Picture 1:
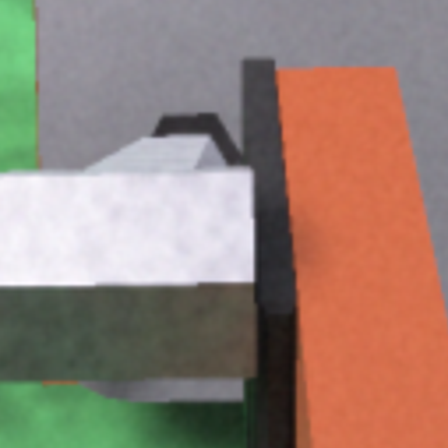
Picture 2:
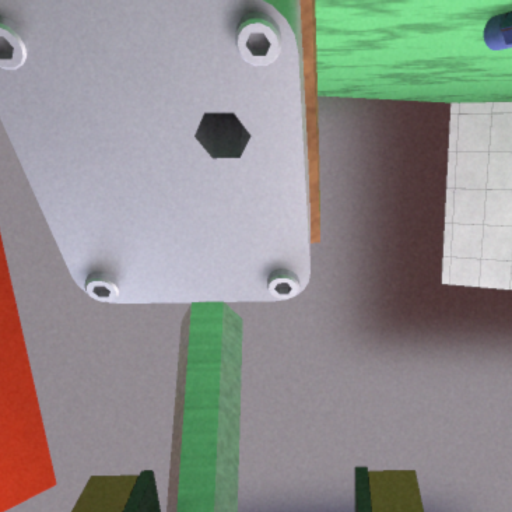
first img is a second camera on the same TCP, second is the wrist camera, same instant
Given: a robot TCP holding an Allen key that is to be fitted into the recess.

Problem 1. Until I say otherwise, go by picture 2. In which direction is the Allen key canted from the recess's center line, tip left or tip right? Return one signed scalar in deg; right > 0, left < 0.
-1
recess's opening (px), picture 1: (190, 160)
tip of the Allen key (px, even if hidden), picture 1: (178, 192)
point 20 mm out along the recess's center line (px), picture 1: (190, 176)
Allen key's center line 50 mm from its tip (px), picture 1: (138, 271)
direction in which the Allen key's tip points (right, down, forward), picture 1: [0.01, -0.03, 1.00]
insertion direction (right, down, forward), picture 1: [-0.01, -0.05, 1.00]
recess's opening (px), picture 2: (222, 136)
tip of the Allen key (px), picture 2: (212, 317)
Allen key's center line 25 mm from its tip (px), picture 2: (203, 478)
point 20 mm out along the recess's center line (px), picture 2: (215, 223)
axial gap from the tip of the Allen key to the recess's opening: 38 mm
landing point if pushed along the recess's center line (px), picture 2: (227, 137)
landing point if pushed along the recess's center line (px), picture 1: (182, 158)

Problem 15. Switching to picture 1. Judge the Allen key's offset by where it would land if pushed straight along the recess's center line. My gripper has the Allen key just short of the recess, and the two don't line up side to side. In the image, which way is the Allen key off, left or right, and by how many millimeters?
Left, 1 mm
